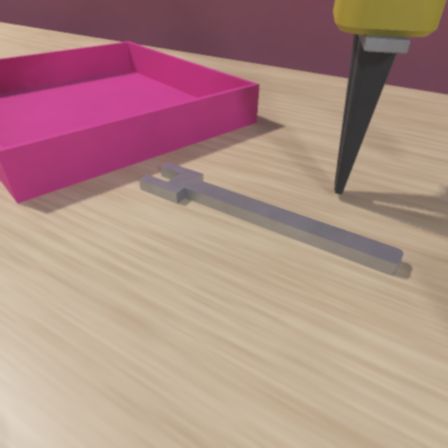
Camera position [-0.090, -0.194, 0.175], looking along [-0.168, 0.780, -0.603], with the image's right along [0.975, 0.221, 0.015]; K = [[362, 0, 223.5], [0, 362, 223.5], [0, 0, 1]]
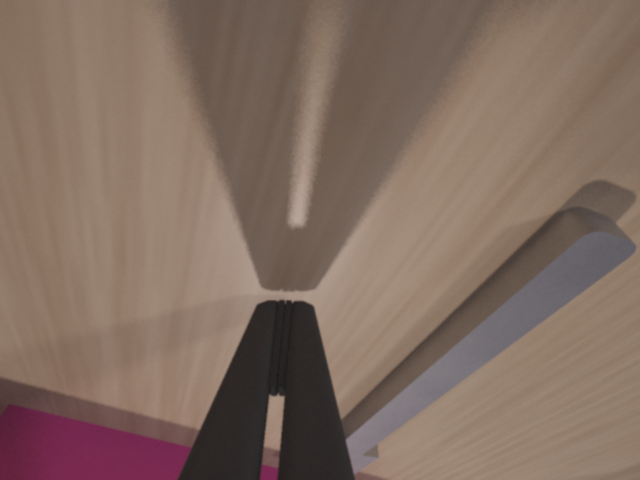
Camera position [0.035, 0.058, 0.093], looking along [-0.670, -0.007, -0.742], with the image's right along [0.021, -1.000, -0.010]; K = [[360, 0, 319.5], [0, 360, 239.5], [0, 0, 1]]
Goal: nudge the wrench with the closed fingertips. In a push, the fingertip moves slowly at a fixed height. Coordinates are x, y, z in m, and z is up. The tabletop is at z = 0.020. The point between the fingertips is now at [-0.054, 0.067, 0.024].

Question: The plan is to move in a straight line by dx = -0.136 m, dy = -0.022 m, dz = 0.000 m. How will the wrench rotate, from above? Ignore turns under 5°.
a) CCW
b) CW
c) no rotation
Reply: a

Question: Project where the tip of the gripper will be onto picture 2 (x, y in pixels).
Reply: [335, 456]
